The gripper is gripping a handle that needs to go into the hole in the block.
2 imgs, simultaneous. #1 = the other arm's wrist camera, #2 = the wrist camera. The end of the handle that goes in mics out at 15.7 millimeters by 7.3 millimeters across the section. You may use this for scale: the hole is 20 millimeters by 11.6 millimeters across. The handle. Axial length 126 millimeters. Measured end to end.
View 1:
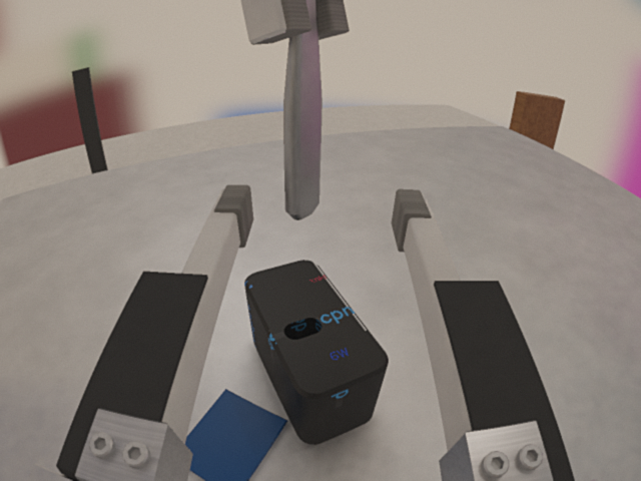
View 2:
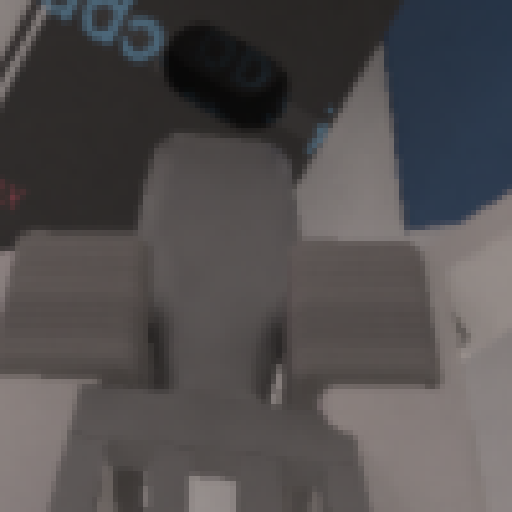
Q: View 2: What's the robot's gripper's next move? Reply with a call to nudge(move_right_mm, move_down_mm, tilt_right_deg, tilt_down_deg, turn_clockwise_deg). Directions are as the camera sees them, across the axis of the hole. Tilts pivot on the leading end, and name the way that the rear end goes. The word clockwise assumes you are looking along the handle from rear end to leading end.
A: nudge(0.3, -0.1, 0, 0, 23)

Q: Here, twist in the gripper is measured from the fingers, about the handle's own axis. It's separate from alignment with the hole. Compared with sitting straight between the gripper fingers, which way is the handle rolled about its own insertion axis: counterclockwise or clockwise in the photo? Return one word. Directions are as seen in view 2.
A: clockwise
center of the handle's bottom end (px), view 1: (302, 215)
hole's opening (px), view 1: (303, 328)
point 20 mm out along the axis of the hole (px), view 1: (302, 300)
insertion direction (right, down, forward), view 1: [-0.03, 0.83, 0.56]
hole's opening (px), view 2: (226, 78)
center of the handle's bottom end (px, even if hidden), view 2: (221, 163)
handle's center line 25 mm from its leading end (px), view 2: (220, 211)
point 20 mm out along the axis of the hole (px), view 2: (225, 99)
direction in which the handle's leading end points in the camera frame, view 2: [0.01, -0.38, 0.93]
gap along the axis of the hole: 65.2 mm
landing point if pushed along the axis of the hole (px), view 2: (223, 78)
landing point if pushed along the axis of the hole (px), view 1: (303, 327)
